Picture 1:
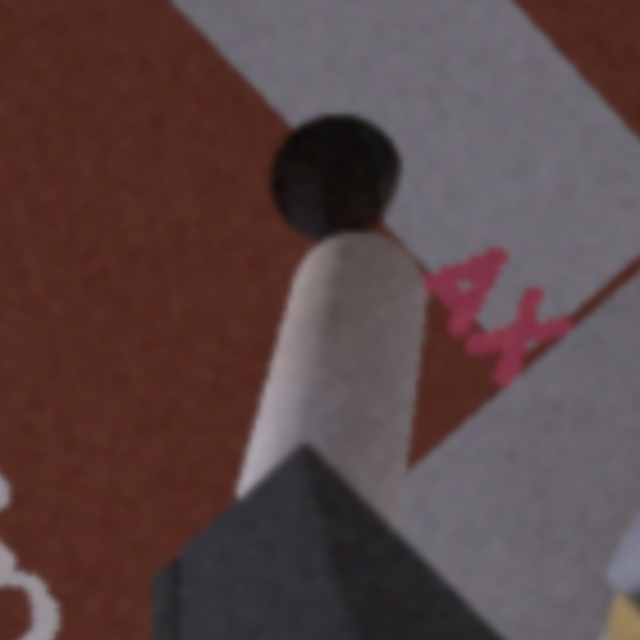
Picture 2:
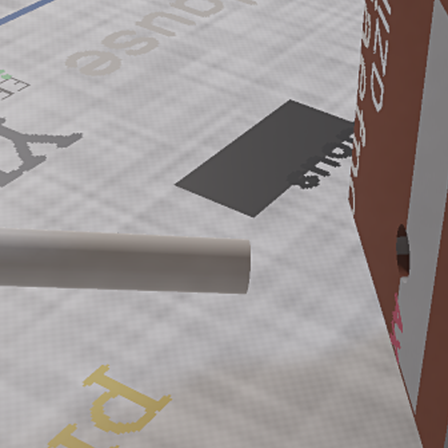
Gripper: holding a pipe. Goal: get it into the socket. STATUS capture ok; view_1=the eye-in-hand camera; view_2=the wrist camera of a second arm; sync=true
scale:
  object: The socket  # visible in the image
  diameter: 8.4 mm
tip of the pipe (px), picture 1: [359, 297]
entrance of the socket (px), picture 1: [337, 179]
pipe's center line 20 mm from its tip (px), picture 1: [340, 394]
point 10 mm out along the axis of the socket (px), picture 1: [343, 225]
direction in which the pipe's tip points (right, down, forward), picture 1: [0.10, -0.36, 0.93]
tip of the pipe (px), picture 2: [246, 266]
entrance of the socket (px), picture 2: [402, 253]
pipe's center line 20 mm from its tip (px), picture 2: [97, 260]
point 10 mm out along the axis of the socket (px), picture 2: [334, 257]
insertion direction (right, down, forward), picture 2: [0.97, -0.04, 0.24]
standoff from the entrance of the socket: 22.3 mm
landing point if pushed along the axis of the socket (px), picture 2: [402, 257]
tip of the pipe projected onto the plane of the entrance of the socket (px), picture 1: [344, 188]

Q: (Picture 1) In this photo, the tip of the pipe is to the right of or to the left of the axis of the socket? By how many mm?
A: right, 0.4 mm

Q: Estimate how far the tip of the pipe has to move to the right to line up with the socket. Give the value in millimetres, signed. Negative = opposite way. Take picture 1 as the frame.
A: -0.4

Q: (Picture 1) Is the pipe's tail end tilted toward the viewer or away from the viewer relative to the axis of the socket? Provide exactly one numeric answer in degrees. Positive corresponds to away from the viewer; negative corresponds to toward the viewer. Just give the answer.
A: -4

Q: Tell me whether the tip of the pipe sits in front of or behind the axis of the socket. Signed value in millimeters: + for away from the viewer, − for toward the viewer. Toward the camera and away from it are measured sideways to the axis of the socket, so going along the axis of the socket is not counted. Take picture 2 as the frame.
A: 0.5

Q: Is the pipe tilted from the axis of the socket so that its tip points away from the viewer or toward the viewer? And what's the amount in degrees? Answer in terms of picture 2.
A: away, 3°
